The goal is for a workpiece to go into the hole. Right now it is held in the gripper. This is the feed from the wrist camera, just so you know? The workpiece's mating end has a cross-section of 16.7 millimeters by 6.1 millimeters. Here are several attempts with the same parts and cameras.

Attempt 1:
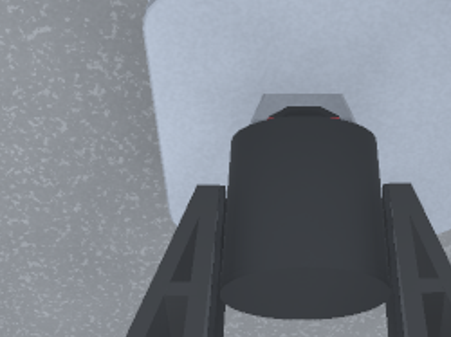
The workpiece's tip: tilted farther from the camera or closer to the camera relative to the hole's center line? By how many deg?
0 deg

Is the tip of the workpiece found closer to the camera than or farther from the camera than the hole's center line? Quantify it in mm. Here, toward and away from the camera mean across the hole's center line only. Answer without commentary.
0.3 mm closer

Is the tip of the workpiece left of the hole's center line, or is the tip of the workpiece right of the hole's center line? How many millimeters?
0.1 mm right
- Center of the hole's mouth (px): [303, 113]
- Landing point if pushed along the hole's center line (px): [303, 112]

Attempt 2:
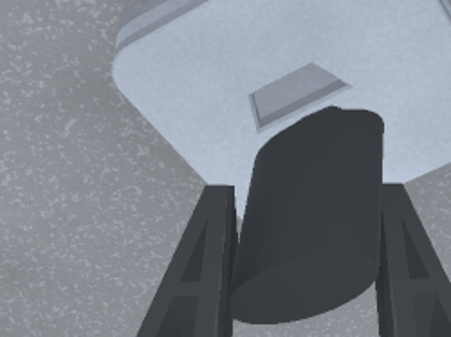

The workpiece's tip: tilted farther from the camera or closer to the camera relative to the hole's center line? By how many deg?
3 deg farther

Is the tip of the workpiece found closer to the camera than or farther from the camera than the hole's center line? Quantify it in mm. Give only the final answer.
0.7 mm closer

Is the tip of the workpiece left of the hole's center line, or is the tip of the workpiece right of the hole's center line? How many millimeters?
4.8 mm right
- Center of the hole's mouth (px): [292, 95]
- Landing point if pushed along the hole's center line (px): [319, 90]

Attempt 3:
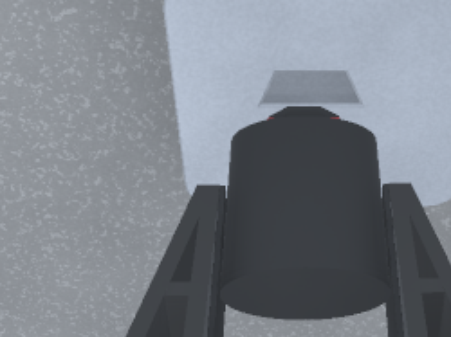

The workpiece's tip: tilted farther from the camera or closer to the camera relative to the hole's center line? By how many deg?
0 deg

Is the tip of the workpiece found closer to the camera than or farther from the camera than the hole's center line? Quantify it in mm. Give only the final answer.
4.8 mm closer

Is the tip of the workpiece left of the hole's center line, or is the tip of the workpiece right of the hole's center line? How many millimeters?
1.3 mm left
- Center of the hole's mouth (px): [311, 89]
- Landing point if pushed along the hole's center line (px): [303, 67]

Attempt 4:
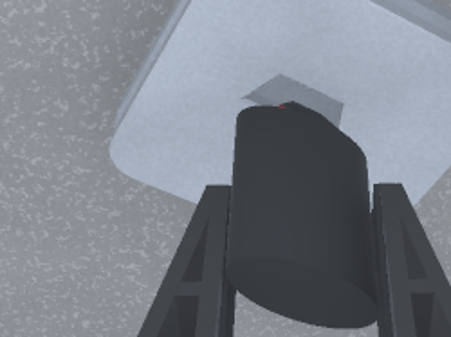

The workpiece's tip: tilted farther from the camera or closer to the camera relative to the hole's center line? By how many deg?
0 deg

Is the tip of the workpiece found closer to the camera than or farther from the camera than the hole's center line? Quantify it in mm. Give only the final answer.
0.3 mm closer

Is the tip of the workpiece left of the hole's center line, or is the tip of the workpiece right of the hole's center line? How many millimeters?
0.2 mm right
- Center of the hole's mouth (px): [301, 106]
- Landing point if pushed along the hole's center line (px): [302, 105]

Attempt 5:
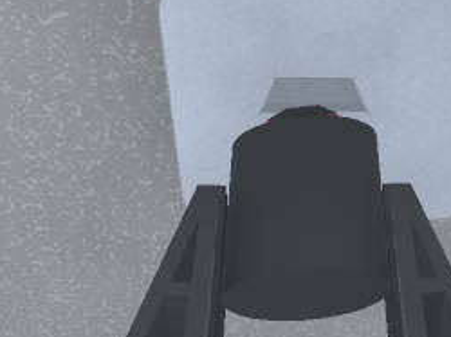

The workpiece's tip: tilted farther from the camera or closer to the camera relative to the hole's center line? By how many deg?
0 deg

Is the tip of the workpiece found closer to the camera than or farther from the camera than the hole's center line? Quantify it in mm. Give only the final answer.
0.1 mm closer

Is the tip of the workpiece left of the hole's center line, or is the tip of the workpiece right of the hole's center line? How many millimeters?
1.9 mm left
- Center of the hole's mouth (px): [314, 97]
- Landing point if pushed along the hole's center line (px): [303, 97]

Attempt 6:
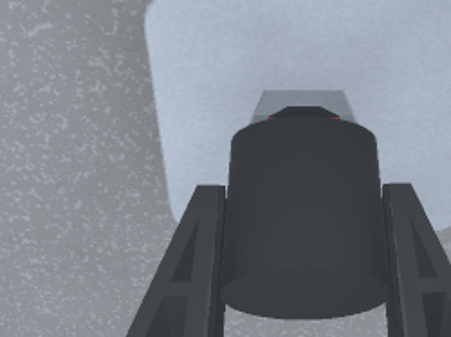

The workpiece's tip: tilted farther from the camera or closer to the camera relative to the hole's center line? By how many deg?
0 deg

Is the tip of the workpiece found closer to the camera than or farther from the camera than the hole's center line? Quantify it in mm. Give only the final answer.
0.0 mm

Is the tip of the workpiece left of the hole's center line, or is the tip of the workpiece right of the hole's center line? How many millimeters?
0.0 mm
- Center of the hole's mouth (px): [303, 110]
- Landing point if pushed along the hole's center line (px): [303, 110]
